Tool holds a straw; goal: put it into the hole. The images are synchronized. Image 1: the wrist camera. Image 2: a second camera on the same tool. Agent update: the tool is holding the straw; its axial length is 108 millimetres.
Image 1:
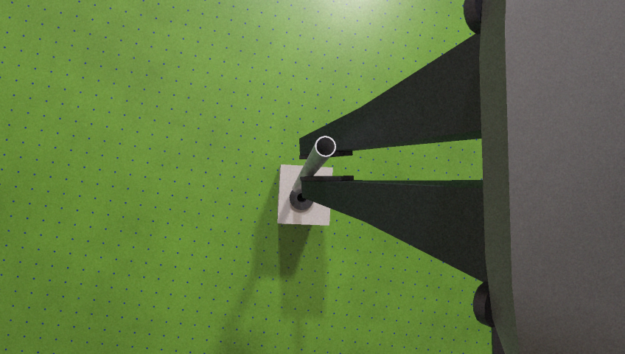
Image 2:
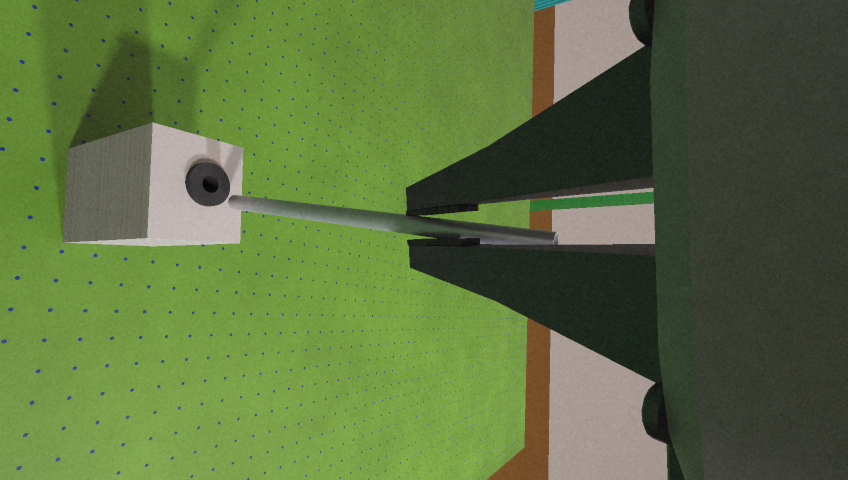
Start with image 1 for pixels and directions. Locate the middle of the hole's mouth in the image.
(301, 197)
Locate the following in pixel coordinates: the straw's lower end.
(296, 188)
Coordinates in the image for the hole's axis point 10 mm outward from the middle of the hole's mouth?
(303, 199)
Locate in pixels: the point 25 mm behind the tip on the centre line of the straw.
(299, 183)
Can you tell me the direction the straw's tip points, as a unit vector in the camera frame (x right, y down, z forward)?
[-0.11, 0.13, 0.99]
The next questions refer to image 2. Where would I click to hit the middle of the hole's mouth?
(210, 184)
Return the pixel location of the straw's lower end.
(234, 202)
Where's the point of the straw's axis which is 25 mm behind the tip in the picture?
(285, 208)
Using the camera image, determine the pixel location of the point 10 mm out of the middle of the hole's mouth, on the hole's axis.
(229, 181)
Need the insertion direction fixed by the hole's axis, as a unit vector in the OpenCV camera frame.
[-0.86, 0.03, 0.51]
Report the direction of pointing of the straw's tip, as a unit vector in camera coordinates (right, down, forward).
[-0.86, -0.13, 0.50]
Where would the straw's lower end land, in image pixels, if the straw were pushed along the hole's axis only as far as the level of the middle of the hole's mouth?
(221, 203)
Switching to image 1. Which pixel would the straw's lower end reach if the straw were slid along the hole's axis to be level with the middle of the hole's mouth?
(295, 187)
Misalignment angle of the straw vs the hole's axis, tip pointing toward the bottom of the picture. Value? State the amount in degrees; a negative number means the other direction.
+8.8
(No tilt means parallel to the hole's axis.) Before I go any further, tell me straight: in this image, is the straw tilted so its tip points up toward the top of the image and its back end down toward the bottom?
No
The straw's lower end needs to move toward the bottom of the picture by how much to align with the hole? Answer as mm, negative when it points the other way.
+6.4
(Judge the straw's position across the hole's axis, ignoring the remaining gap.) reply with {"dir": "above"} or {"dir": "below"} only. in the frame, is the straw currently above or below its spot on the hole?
{"dir": "above"}
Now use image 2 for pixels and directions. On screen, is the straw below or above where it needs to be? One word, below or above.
below
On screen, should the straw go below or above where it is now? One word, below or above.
above
